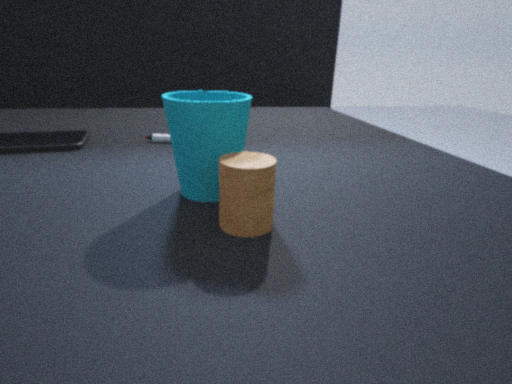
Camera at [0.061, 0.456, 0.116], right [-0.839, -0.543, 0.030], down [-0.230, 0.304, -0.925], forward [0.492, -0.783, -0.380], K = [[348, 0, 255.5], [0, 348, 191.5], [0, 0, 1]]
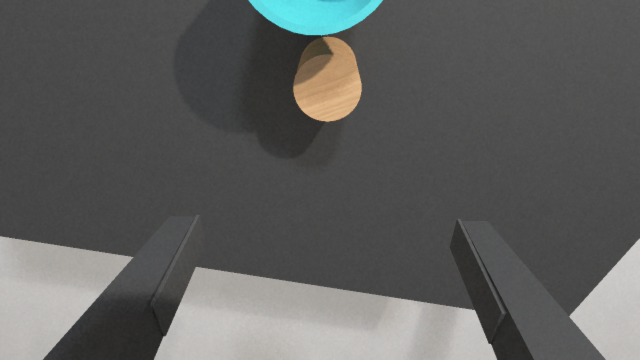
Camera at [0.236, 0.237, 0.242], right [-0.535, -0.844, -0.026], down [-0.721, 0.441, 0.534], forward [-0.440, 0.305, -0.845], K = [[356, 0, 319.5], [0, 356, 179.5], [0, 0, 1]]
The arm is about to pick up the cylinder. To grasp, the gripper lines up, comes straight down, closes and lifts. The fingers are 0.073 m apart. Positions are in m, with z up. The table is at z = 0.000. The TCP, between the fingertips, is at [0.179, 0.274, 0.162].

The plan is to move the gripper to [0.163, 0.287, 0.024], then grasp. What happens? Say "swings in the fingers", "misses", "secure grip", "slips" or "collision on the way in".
misses
